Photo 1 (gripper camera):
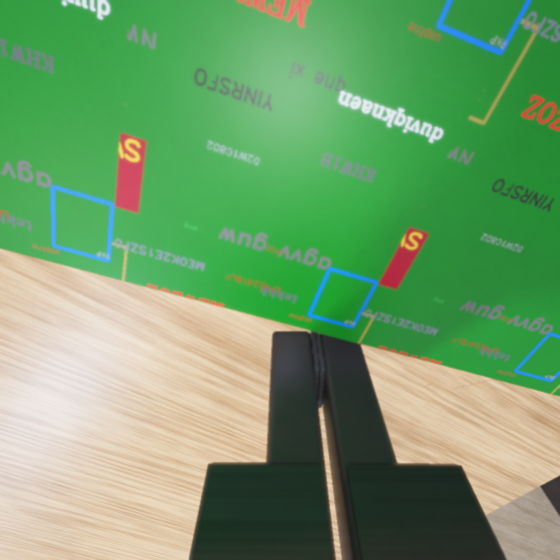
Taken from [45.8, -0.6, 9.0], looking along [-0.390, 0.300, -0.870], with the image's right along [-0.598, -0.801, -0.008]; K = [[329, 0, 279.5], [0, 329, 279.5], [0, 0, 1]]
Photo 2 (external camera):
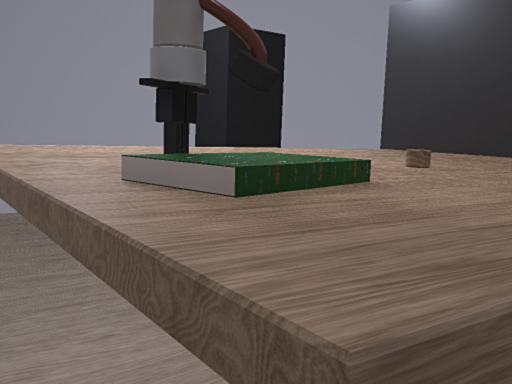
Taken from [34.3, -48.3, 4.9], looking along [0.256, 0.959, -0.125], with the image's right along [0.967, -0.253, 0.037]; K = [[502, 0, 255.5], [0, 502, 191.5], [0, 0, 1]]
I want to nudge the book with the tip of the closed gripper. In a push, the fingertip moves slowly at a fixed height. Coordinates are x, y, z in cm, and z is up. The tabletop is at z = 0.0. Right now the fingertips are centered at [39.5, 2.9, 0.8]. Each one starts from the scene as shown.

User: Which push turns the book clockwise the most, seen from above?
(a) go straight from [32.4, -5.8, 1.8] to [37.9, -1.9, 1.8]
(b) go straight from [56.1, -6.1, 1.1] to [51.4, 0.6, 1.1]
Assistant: (a)

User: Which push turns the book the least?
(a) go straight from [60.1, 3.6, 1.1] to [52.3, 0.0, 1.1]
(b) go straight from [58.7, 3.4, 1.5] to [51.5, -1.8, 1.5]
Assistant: (a)

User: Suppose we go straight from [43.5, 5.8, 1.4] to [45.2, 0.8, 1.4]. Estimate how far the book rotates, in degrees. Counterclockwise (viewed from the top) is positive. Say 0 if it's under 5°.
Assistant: 0

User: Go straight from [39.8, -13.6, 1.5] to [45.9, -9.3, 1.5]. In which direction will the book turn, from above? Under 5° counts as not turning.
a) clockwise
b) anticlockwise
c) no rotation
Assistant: b

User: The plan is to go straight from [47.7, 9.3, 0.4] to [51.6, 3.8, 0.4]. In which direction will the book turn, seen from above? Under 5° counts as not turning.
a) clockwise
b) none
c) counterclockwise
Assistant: a

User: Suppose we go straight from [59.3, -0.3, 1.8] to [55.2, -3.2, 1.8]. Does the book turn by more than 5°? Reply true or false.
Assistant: true

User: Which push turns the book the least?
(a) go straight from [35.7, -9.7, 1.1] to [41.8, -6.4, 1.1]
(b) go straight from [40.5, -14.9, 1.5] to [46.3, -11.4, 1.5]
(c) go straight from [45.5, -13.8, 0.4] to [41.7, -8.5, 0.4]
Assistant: (a)
